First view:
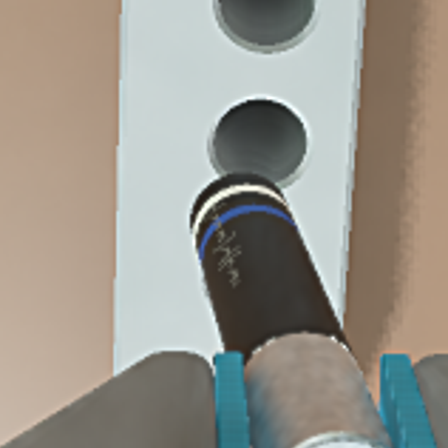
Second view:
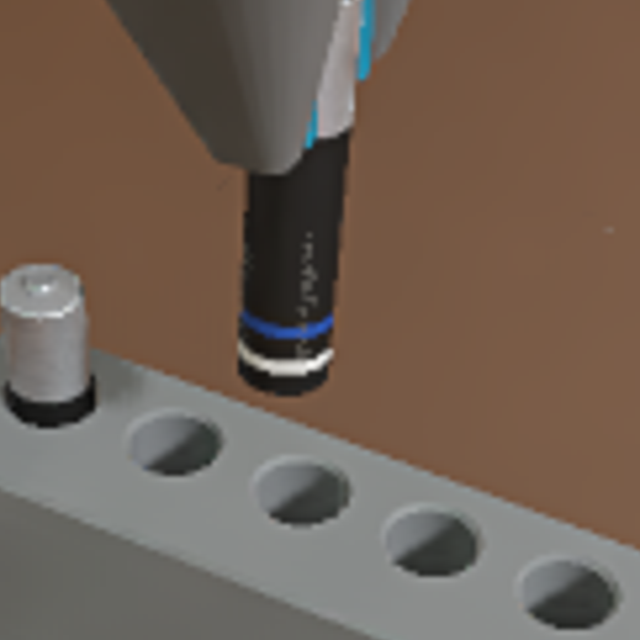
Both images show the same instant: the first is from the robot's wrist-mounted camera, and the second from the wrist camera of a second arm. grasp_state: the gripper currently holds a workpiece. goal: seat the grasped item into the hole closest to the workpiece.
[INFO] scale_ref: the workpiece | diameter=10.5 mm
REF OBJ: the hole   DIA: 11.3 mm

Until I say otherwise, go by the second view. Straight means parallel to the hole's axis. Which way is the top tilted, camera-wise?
Away from the camera.
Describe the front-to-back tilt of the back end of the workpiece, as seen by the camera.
Leaning away from the camera
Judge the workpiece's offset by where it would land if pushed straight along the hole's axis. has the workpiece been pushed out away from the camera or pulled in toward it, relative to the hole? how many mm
pulled in toward the camera, 3 mm
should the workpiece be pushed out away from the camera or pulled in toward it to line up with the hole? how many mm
pushed out away from the camera, 3 mm
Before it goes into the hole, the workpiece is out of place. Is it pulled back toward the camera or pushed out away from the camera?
Pulled back
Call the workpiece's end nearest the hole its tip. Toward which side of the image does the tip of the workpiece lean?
Left
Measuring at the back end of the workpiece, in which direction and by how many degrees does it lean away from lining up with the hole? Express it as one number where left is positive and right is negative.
-2°
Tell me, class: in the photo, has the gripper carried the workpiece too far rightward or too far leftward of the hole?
It has carried it too far leftward.
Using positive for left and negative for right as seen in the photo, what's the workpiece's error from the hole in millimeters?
+3 mm
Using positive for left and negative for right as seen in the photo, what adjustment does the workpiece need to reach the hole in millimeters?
-3 mm
